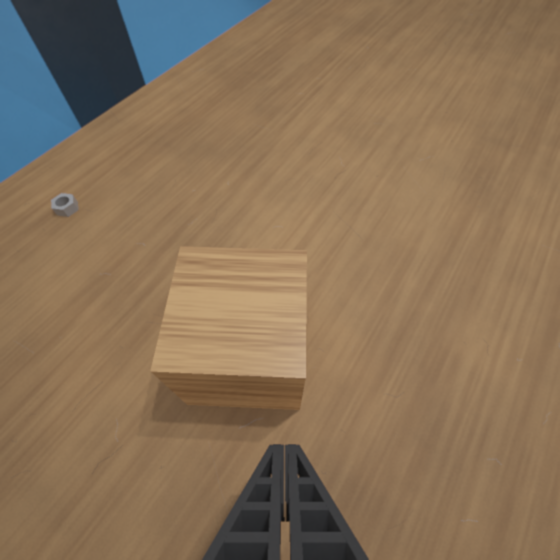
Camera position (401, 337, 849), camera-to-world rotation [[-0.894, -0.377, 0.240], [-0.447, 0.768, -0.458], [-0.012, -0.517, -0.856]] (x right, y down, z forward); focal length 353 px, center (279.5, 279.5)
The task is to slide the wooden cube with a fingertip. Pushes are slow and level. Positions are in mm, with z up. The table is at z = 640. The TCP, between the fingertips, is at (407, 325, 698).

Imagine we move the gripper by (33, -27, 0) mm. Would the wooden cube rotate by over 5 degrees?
No

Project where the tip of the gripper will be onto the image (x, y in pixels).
(245, 355)
